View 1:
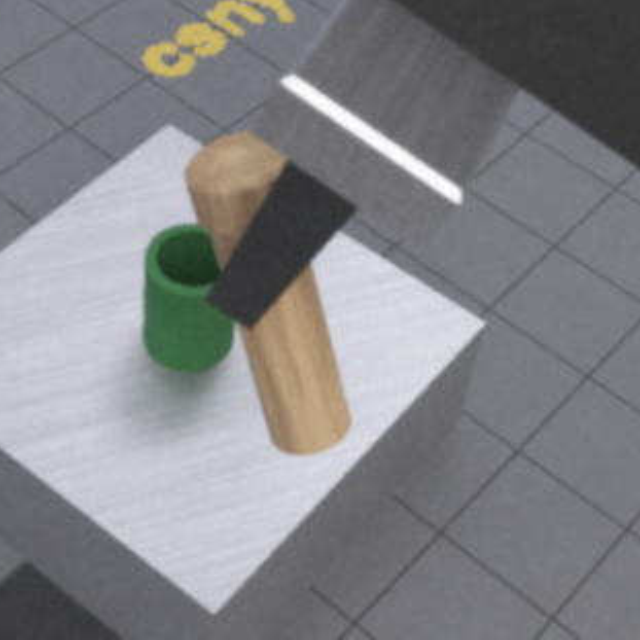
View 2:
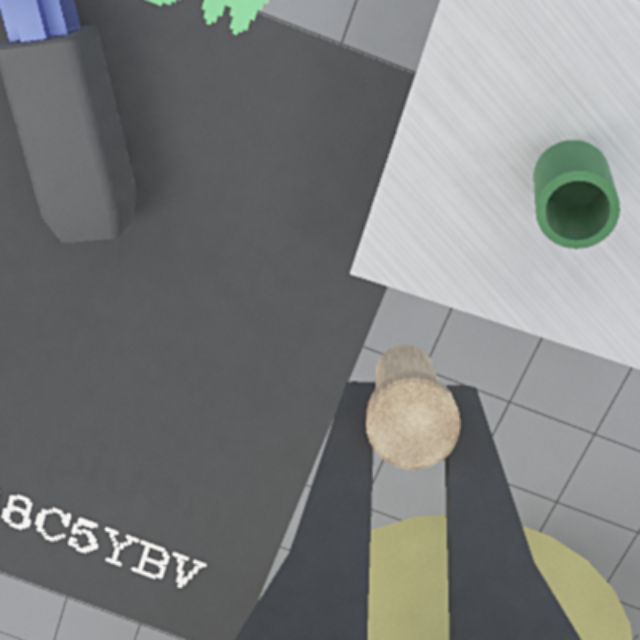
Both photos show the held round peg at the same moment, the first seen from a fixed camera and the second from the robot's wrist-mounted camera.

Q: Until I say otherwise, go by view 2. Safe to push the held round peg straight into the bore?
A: No. Swing the held round peg's tail end 7 deg left and 21 deg farther from the camera, pivoting on its tip. Shift the held round peg 26 mm right and 25 mm closer to the camera. Then guide it straight in.
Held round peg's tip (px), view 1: [310, 426]
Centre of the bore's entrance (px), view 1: [193, 258]
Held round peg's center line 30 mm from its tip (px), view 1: [252, 215]
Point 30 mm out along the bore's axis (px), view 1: [202, 94]
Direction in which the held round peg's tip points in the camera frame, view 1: [0.21, 0.84, 0.50]
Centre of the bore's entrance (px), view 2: [577, 210]
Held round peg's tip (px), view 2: [405, 374]
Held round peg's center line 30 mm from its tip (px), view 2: [411, 413]
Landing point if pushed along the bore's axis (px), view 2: [410, 346]
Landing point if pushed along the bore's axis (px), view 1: [303, 473]
